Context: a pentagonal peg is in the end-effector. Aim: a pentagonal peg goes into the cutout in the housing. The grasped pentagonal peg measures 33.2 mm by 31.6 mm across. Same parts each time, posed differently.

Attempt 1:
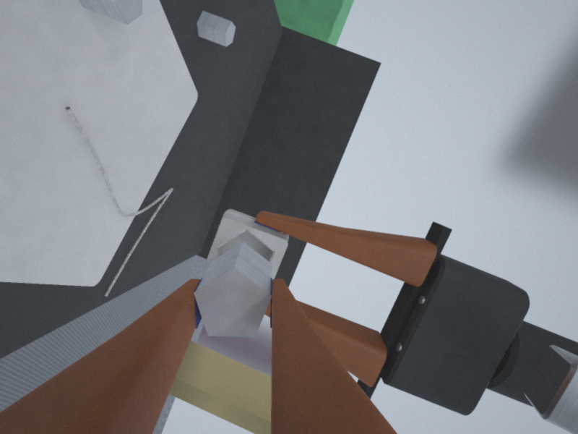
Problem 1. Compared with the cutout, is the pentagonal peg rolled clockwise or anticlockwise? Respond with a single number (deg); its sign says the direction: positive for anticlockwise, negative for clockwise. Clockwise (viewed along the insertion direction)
0
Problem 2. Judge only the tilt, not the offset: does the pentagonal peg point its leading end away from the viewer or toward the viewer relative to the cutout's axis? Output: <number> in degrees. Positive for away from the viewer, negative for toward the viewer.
0
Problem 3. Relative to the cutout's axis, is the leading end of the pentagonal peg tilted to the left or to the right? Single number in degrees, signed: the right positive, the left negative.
0
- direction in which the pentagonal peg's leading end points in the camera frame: [-0.05, -0.19, 0.98]
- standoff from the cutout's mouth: 22.0 mm

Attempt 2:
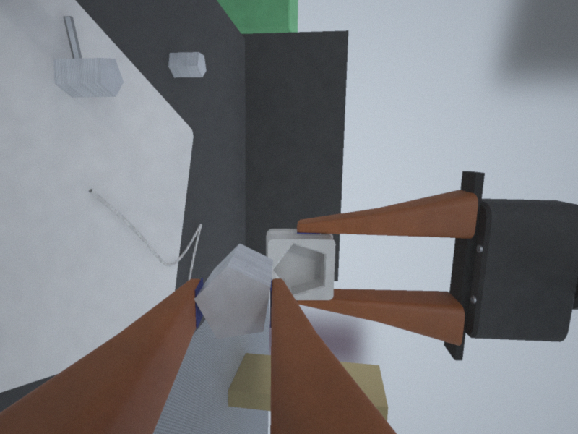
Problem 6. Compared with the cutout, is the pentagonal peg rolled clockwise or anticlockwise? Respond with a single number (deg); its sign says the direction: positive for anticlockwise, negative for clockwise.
-8
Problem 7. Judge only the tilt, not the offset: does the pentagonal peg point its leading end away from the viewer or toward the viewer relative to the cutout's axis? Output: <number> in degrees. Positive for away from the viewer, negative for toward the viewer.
2
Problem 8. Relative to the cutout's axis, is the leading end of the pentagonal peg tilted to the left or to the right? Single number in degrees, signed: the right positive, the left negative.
2
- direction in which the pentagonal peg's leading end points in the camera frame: [-0.02, -0.15, 0.99]
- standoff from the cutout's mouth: 28.4 mm

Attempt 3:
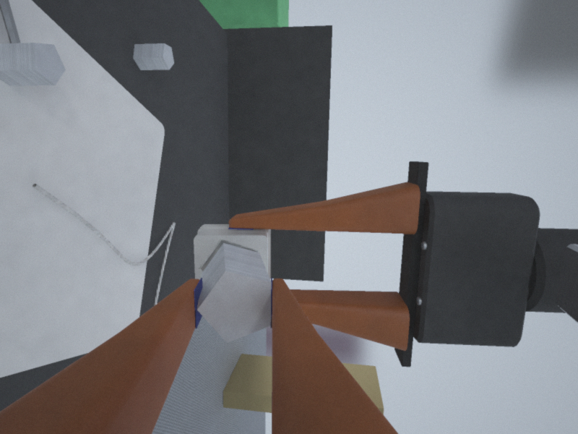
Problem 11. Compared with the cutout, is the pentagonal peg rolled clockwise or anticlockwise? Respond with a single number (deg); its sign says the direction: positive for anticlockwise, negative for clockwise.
0
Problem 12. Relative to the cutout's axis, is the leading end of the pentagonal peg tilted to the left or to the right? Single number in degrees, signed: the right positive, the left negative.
-9
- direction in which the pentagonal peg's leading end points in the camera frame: [-0.20, -0.20, 0.96]
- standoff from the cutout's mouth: 13.5 mm

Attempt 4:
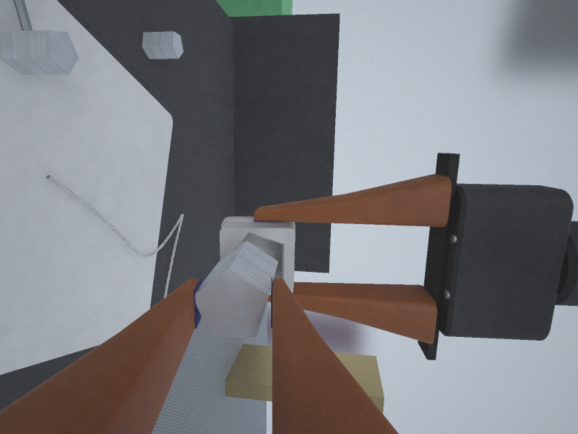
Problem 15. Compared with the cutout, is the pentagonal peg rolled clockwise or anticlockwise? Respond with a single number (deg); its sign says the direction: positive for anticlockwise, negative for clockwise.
-15
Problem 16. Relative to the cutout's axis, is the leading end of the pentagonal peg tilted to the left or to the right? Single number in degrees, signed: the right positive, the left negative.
6
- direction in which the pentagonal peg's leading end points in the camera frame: [0.06, -0.21, 0.98]
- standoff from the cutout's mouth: 11.0 mm

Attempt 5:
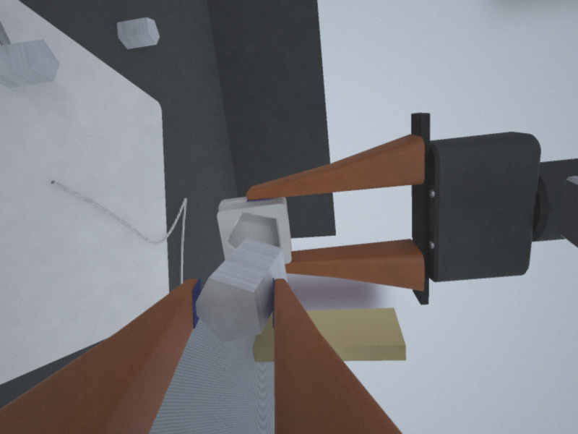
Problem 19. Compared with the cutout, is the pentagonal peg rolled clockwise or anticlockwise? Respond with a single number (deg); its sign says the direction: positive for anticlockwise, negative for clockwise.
0
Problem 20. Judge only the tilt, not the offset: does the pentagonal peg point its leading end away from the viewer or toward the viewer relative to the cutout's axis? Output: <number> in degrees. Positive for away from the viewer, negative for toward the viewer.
-5
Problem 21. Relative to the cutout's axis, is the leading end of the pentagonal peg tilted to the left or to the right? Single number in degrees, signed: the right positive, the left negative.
18
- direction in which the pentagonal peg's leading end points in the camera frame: [0.26, -0.33, 0.91]
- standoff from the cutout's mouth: 34.6 mm

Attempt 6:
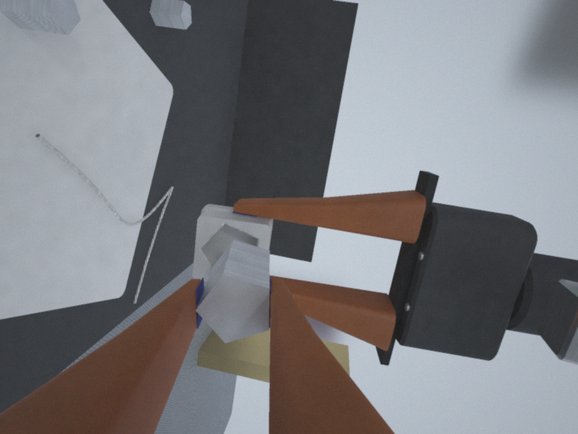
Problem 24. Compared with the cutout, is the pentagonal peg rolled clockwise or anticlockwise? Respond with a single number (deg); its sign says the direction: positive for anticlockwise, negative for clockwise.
8
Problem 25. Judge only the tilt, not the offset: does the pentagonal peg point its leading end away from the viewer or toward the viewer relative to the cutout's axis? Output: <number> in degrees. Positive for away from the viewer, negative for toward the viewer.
0
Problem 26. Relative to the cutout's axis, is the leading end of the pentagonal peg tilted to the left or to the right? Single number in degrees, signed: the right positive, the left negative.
-1
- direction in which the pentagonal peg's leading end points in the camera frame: [-0.05, -0.28, 0.96]
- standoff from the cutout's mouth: 18.5 mm
